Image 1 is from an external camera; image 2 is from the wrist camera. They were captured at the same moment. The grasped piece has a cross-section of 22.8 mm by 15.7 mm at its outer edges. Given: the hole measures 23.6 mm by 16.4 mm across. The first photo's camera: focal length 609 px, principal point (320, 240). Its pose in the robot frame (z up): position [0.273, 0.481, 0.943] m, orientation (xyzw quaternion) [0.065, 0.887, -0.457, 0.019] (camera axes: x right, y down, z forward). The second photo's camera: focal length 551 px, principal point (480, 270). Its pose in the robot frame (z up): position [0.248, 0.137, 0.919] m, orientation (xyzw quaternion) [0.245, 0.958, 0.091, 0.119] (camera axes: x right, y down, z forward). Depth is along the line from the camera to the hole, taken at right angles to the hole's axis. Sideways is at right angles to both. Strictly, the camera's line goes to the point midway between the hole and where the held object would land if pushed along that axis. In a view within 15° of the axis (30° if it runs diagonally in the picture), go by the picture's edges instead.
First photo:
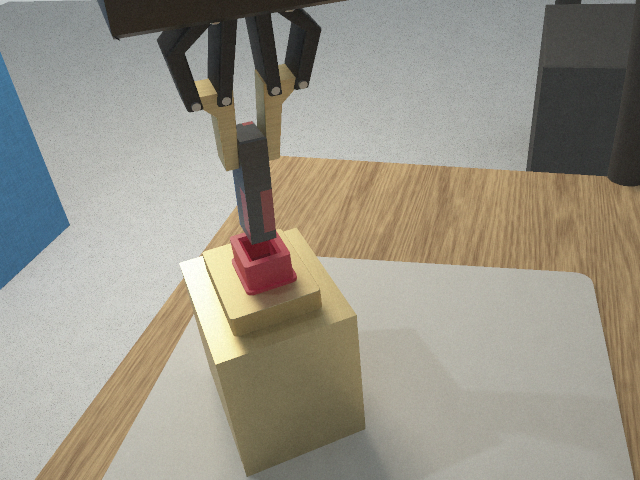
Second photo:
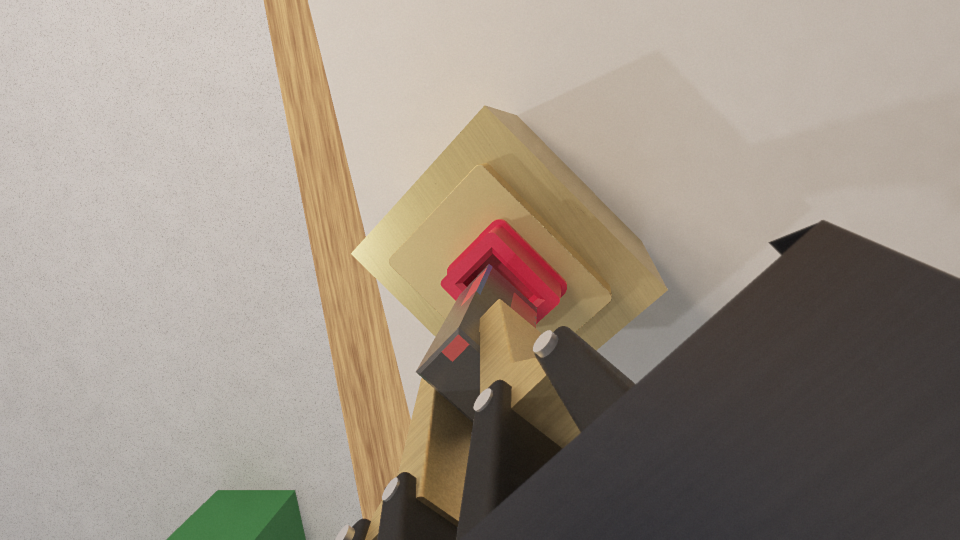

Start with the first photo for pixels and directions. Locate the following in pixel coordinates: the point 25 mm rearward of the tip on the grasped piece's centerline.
(254, 198)
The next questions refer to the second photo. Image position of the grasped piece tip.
(498, 300)
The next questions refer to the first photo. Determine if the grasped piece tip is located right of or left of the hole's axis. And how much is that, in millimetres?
0.9 mm right
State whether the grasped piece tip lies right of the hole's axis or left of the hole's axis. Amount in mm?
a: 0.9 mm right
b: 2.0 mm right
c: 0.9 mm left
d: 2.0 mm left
a
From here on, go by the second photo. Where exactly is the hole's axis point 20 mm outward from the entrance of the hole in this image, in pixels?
(490, 307)
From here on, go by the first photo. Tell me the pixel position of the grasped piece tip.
(258, 232)
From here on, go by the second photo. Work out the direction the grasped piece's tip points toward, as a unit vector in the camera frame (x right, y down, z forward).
[0.12, -0.23, 0.97]
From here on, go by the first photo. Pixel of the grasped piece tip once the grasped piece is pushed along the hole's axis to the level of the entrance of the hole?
(260, 245)
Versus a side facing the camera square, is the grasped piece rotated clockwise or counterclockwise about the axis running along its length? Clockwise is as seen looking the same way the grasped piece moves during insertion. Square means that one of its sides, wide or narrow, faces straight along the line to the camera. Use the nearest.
counterclockwise
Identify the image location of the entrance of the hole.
(259, 245)
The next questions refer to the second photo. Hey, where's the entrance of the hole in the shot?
(499, 291)
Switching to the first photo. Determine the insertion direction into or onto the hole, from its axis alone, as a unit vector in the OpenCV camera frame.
[0.09, 0.81, 0.58]
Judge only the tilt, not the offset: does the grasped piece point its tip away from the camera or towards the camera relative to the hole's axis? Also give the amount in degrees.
2° away
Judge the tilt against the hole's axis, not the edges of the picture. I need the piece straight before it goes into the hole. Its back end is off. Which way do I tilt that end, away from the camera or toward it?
Away from the camera.
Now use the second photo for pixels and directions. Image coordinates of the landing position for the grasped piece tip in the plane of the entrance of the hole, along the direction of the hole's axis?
(502, 292)
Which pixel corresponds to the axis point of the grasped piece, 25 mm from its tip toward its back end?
(491, 323)
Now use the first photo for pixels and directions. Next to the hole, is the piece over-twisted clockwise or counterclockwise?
counterclockwise
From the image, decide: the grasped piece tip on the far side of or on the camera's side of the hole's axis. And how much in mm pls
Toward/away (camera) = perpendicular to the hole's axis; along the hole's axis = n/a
0.9 mm to the camera's side
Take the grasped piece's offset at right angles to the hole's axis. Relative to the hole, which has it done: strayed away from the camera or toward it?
toward
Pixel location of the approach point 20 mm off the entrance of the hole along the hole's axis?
(254, 218)
